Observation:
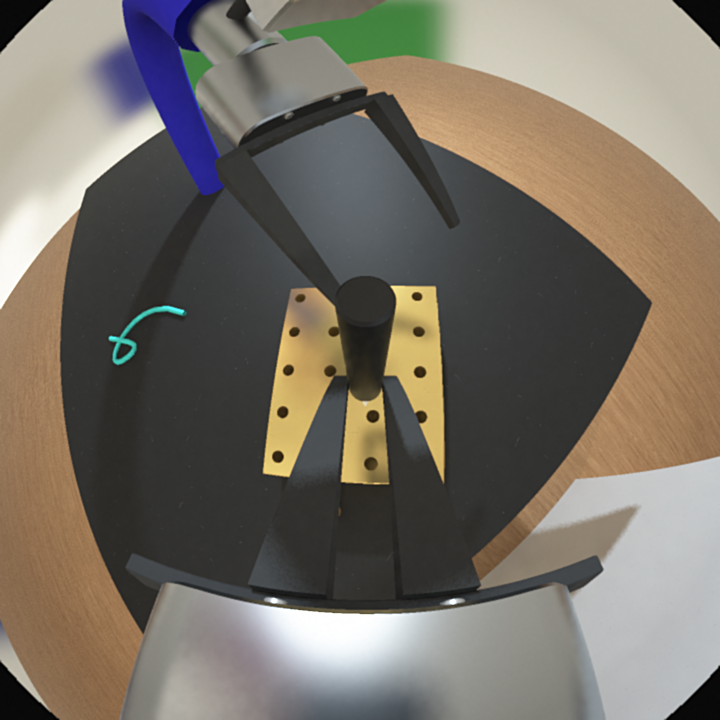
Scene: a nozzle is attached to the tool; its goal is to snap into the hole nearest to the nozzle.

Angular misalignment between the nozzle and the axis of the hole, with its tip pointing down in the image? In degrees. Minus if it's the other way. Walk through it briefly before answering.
Tip at (365, 404)
50 mm back along its center line: (365, 378)
If it were straight, that would be at (356, 378)
The difference has a component of 0.4 px down in the image
At about 2.02 px/mm, that's 0.4 / 2.02 = 0.2 mm
Its upper end leans asin(0.2 / 50) = 0° that way
Answer: 0
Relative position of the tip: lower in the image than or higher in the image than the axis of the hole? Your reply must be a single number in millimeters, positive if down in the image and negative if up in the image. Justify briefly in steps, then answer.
Tip at (365, 404), hole at (372, 416)
Gap along the axis ≈ 44.4 mm
Pushed straight in, it lands at (370, 418)
Its miss has a component of 1.7 px down in the image
Scale that way ≈ 1.26 px/mm
Offset = 1.7 / 1.26 = 1.3 mm
Answer: +1.3
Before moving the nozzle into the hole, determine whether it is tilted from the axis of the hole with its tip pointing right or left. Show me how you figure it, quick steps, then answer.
Tip at (365, 404)
50 mm back along its center line: (365, 378)
If it were straight, that would be at (356, 378)
The difference has a component of 8.9 px right
At about 2.13 px/mm, that's 8.9 / 2.13 = 4.2 mm
Its upper end leans asin(4.2 / 50) = 5° that way, so its tip points left
Answer: Left
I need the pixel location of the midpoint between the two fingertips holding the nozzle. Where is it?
(365, 379)
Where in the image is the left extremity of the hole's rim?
(366, 416)
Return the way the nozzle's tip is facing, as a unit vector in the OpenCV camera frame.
[0.01, 0.39, 0.92]
